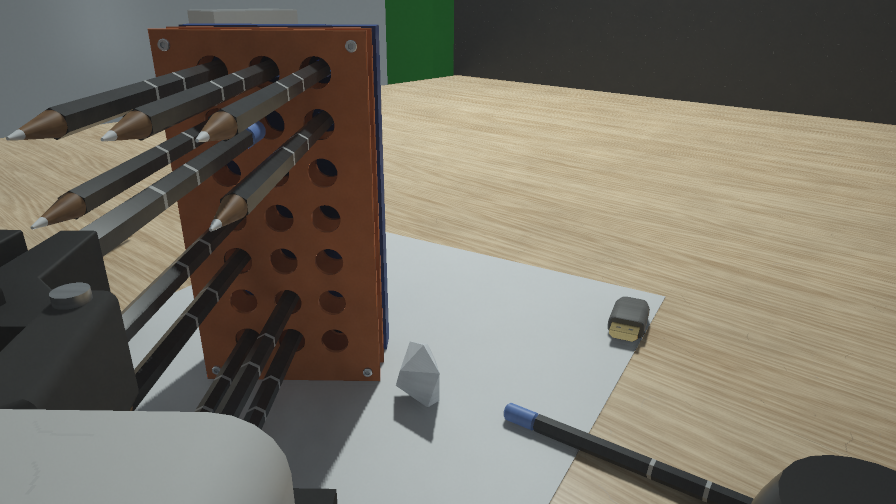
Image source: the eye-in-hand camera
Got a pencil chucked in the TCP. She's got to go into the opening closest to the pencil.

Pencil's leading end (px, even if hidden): x=256, y=129
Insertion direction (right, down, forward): [0.02, -0.39, 0.92]
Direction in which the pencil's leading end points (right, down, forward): [0.02, -0.39, 0.92]
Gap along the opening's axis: 19 mm
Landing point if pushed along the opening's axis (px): x=270, y=119
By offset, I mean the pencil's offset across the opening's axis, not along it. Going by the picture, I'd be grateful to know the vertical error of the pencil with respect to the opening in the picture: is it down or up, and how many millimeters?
Up, 2 mm
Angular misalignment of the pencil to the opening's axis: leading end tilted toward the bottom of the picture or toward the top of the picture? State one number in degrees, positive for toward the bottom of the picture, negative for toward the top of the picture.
0
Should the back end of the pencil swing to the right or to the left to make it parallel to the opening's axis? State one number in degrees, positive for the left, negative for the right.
0
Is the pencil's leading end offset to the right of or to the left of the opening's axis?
Right
